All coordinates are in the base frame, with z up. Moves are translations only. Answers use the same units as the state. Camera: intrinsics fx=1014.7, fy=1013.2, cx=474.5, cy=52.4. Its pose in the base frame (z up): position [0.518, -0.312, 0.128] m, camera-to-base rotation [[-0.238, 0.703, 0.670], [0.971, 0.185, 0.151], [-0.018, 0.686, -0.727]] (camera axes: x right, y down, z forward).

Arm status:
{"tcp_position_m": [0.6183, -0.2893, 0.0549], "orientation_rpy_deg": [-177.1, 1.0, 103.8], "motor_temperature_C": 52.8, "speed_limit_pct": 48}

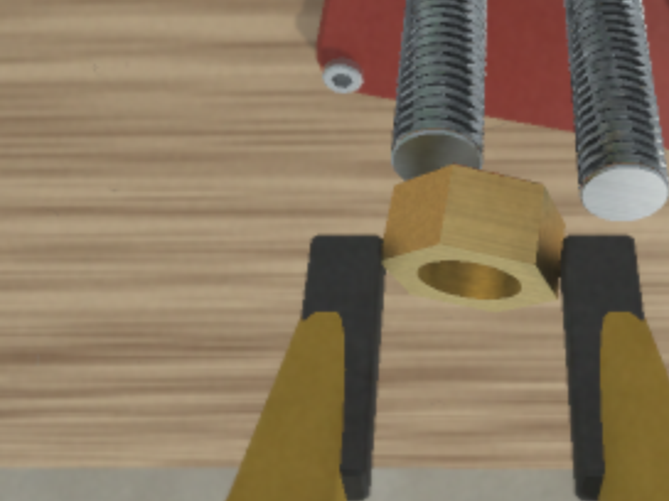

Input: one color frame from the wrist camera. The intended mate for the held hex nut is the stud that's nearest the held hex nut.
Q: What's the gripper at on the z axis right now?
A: 0.0549

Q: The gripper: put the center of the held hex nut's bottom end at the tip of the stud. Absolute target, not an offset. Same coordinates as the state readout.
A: [0.6157, -0.2957, 0.0519]

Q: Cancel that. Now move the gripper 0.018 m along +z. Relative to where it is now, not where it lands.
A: [0.0000, 0.0000, 0.0180]
